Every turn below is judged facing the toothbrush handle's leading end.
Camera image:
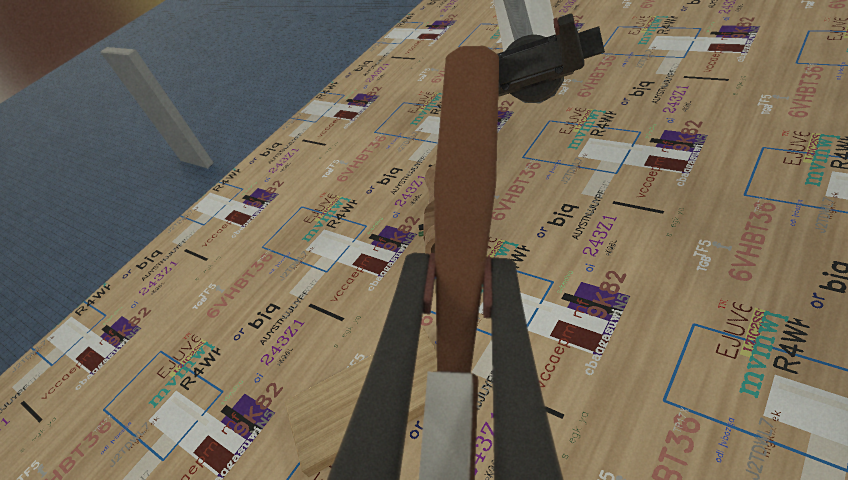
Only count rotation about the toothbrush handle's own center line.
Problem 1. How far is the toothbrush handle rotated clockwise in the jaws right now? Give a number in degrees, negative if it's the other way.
5
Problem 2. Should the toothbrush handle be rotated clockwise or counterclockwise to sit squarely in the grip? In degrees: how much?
5° counterclockwise
